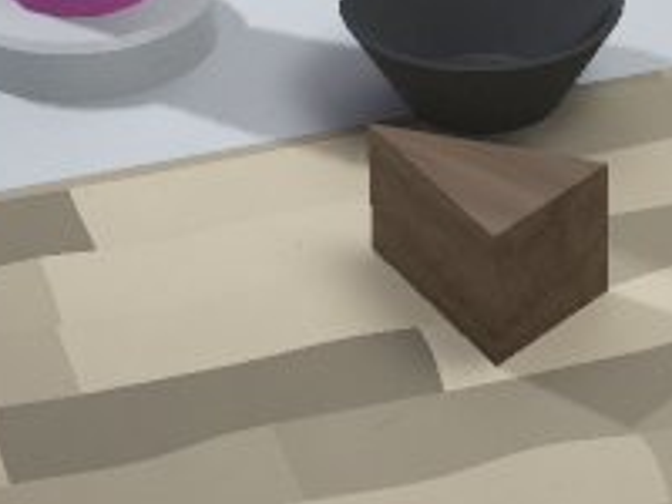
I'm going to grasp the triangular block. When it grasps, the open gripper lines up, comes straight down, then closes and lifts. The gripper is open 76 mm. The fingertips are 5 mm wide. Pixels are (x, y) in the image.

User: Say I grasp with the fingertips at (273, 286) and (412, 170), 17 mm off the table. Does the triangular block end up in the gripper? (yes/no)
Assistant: yes
